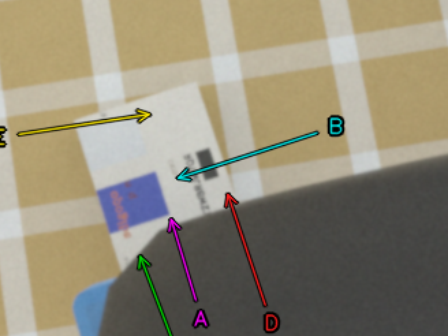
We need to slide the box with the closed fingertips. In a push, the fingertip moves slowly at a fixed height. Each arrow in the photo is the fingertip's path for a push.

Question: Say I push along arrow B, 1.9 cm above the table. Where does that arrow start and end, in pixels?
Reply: From [317, 132] to [178, 178]

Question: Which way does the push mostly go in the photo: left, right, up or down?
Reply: left

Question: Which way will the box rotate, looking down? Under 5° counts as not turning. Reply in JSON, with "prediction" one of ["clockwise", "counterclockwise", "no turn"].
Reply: {"prediction": "no turn"}
